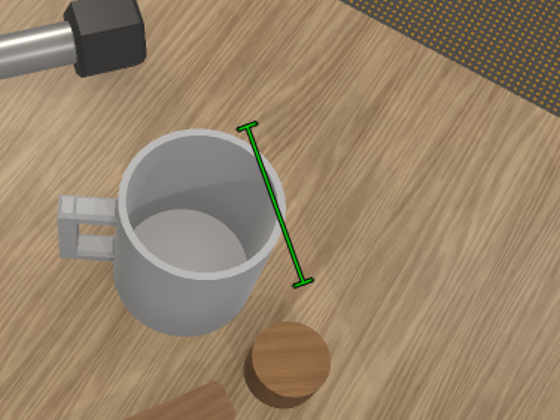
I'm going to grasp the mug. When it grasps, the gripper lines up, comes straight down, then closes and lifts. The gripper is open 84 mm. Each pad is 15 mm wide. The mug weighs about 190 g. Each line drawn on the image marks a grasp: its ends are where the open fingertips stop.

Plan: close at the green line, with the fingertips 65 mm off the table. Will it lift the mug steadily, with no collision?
No
